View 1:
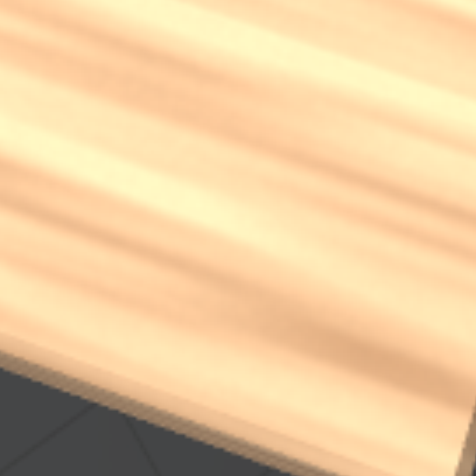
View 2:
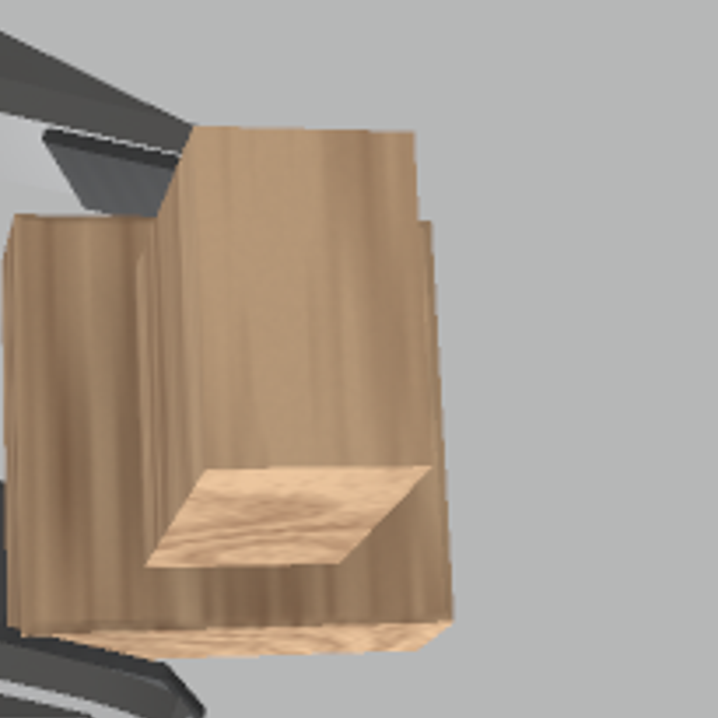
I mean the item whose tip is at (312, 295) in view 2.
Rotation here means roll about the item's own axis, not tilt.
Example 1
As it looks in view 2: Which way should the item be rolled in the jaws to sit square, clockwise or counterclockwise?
clockwise

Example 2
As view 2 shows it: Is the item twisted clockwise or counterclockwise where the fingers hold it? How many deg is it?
counterclockwise, 19.4 deg

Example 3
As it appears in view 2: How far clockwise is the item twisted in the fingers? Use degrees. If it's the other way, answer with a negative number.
-19.4
